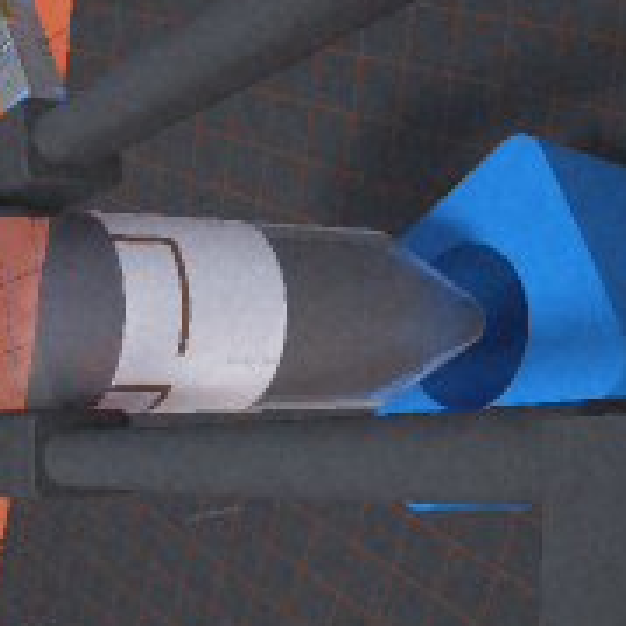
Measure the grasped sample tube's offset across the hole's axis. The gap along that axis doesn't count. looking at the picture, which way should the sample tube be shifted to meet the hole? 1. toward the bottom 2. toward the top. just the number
1
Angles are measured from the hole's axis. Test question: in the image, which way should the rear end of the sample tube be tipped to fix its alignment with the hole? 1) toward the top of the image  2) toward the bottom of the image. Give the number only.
1
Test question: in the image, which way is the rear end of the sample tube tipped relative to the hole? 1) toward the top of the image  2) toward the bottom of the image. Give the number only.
2
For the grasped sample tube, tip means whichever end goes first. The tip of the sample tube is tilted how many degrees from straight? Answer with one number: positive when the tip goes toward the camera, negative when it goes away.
+4°
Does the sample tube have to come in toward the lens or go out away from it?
out
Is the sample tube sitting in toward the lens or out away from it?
in
